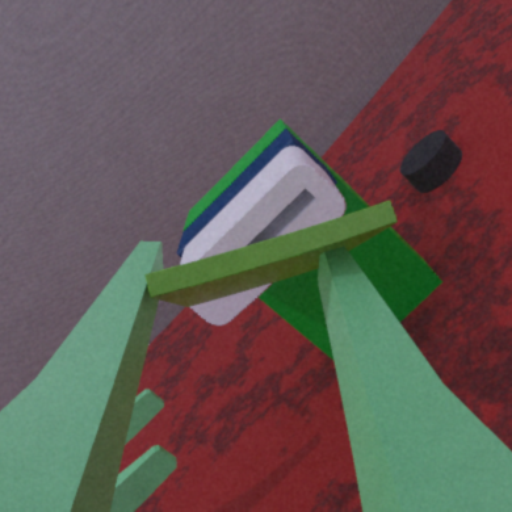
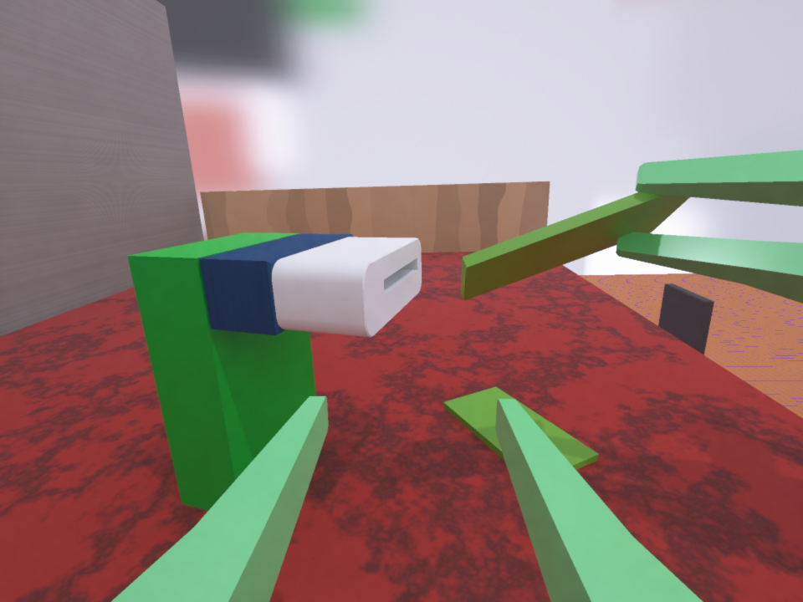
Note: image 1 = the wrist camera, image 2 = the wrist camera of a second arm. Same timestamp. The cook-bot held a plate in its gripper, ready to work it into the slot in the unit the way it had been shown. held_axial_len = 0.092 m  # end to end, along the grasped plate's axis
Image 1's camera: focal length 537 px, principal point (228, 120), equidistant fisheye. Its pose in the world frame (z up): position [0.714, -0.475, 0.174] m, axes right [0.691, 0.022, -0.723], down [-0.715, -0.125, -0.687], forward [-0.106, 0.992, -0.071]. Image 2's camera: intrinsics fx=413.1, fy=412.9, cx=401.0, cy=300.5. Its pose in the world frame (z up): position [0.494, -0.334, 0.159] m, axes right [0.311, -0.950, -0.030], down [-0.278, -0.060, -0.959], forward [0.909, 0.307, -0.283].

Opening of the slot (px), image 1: (266, 236)
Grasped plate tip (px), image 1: (251, 282)
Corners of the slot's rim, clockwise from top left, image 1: (217, 272), (305, 187), (316, 198), (229, 282)
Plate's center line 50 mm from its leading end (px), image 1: (260, 270)
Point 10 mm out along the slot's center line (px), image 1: (267, 245)
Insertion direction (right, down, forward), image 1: [0.02, -0.13, 0.99]
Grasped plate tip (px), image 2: (463, 281)
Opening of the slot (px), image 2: (402, 274)
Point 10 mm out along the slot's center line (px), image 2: (423, 275)
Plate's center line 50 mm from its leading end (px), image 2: (577, 239)
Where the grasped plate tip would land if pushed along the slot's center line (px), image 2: (396, 278)
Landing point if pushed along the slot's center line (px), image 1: (250, 252)

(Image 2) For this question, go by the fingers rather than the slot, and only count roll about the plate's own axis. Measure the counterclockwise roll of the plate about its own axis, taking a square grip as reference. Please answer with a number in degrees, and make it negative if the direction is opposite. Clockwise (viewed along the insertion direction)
17

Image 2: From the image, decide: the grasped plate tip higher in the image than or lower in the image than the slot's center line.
Lower

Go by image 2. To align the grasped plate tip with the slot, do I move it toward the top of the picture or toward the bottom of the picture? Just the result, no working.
Up

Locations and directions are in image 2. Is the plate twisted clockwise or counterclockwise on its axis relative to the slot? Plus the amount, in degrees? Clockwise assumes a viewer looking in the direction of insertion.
Clockwise, 30°

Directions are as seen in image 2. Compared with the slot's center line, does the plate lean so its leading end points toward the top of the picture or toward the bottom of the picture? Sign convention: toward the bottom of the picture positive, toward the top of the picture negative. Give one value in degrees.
23

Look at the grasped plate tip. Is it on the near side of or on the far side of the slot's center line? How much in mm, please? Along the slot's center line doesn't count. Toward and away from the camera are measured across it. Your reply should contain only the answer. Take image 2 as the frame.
Near side, 8.8 mm

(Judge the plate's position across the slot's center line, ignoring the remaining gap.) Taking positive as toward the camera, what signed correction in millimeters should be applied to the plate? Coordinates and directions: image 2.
-8.8 mm

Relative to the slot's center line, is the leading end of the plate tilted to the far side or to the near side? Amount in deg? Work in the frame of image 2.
Near side, 17°

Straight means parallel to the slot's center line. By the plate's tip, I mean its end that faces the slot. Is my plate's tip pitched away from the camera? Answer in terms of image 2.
No.

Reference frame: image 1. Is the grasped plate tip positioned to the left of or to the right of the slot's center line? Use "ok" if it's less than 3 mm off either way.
Left

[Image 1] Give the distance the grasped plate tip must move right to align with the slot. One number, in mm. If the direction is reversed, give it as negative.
6.9
